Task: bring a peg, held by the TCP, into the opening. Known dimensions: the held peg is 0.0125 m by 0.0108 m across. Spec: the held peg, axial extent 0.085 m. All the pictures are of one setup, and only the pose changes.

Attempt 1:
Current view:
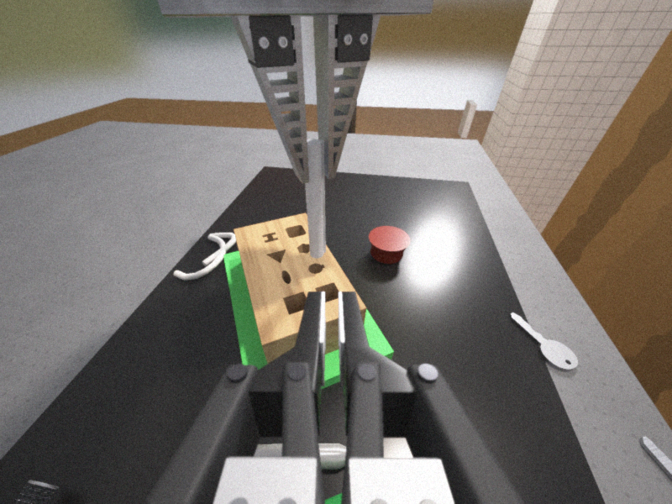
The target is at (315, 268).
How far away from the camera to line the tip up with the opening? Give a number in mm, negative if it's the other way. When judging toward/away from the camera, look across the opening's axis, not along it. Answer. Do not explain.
4

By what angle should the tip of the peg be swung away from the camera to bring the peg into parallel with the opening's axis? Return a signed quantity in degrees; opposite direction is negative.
0

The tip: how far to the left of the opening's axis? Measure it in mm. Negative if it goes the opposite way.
-2

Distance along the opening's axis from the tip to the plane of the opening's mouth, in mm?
20 mm

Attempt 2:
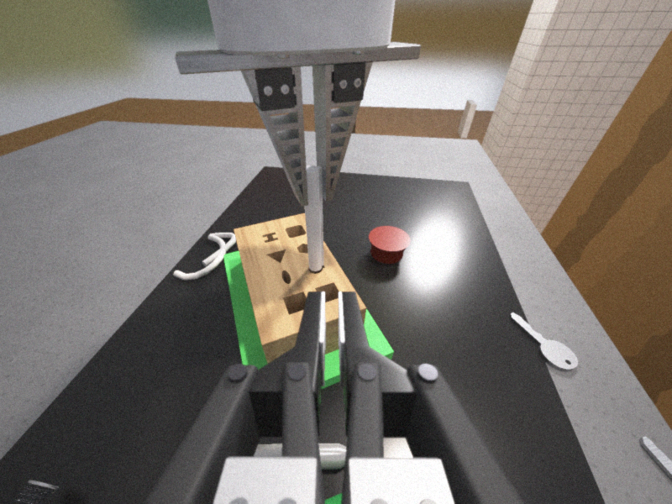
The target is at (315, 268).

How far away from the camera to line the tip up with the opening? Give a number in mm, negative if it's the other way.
0

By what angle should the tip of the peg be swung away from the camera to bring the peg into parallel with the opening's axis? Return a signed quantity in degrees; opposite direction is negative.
0

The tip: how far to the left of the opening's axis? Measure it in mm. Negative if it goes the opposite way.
0

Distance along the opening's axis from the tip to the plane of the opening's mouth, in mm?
2 mm

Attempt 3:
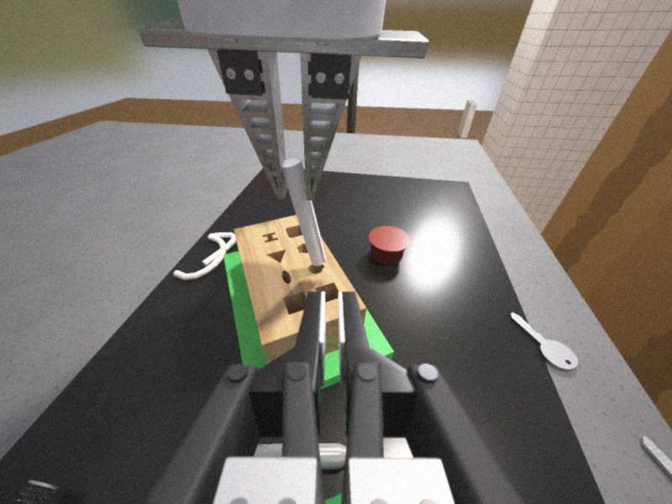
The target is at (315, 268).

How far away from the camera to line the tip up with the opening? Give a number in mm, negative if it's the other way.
2

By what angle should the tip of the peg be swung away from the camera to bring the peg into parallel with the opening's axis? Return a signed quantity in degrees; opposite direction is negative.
-3

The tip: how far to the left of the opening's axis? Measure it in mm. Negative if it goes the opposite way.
-2

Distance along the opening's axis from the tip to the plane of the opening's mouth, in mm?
11 mm

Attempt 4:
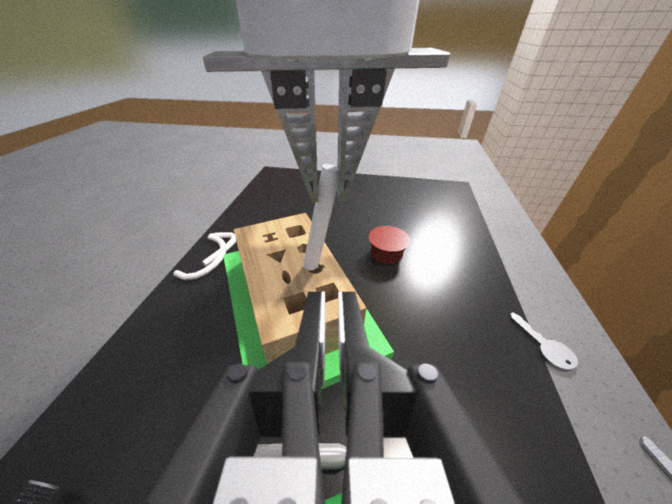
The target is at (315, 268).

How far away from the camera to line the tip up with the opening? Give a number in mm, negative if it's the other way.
-2

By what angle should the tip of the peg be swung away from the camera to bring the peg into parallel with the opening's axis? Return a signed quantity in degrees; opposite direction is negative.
3

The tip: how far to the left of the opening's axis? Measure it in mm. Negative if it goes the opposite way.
5

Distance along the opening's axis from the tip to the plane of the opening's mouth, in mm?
2 mm

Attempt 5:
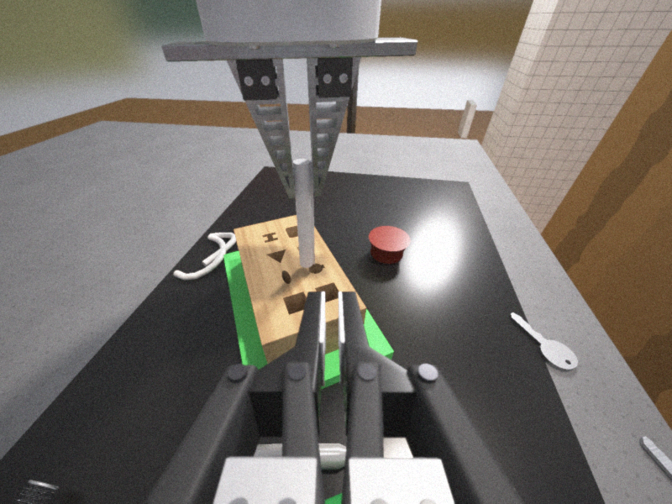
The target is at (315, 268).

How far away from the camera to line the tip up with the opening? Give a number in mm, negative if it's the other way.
-2

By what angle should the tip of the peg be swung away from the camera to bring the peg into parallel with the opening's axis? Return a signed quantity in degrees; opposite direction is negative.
3

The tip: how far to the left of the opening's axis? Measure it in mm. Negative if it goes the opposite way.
7

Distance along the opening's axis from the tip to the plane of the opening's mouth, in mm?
5 mm

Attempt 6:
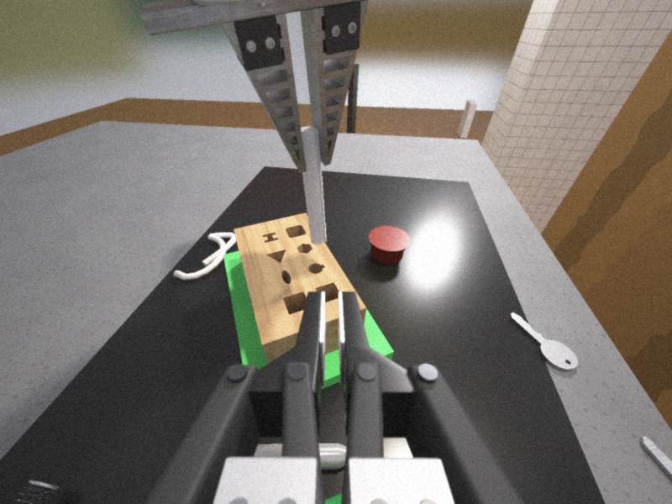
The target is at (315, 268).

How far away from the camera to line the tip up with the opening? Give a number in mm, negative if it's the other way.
-8

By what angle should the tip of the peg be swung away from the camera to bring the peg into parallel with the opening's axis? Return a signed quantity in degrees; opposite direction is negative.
-1

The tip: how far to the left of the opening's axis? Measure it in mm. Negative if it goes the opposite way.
-3

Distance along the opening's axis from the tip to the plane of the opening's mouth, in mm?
24 mm

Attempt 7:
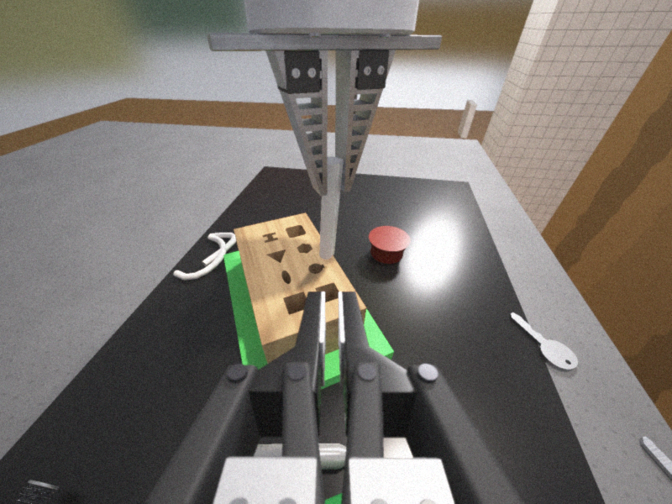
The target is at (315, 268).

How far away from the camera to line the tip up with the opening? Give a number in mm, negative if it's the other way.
-9

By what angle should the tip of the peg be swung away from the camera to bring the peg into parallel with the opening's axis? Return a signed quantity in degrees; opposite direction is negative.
-5

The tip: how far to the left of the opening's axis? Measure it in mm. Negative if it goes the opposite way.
-9

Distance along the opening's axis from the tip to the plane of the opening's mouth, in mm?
7 mm

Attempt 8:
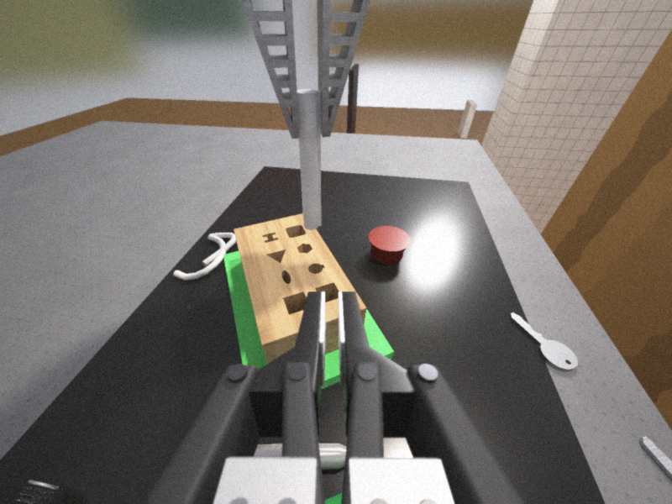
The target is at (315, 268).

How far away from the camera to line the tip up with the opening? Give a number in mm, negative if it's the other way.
2

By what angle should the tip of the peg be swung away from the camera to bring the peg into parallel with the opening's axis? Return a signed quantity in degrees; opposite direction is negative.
-1

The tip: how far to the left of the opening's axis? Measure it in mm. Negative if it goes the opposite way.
2

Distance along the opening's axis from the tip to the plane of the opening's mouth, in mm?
45 mm
